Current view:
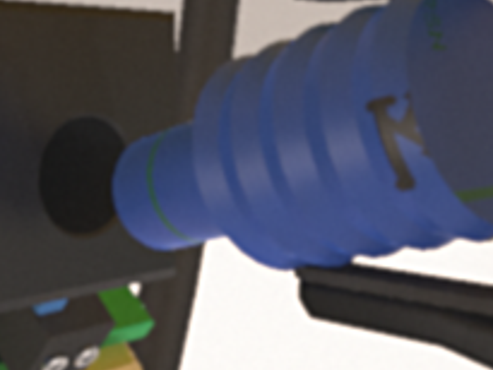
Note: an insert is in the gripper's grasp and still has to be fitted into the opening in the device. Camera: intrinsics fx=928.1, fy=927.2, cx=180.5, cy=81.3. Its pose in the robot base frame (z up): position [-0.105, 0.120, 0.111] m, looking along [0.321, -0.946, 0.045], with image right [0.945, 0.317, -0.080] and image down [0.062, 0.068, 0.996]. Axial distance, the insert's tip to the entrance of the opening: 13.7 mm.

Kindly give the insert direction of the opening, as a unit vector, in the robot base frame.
[-0.44, -0.89, 0.09]
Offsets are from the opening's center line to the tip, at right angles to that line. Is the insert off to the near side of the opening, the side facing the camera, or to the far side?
far
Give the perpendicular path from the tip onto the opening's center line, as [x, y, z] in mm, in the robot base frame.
[-0.7, 0.2, -1.5]
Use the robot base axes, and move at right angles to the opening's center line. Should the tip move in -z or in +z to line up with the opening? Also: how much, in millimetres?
-z, 1.5 mm
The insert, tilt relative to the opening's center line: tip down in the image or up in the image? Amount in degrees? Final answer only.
Down, 14°
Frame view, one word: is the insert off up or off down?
down
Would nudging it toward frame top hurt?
No
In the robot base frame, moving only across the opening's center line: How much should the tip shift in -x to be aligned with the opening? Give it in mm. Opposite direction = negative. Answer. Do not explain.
0.7
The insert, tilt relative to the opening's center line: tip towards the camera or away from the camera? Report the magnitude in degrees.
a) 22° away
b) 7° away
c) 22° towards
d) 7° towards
b
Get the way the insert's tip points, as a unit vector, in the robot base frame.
[-0.34, -0.88, 0.34]
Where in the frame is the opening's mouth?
x=88, y=175
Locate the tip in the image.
x=157, y=193
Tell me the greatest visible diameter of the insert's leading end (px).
108 px
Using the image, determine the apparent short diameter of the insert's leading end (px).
83 px
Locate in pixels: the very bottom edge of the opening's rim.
x=81, y=234
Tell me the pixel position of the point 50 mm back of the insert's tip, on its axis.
x=472, y=105
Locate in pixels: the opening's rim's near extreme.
x=41, y=169
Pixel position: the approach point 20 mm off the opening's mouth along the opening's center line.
x=186, y=186
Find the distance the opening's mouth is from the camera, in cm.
13.7 cm
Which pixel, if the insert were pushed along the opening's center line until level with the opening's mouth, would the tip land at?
x=92, y=185
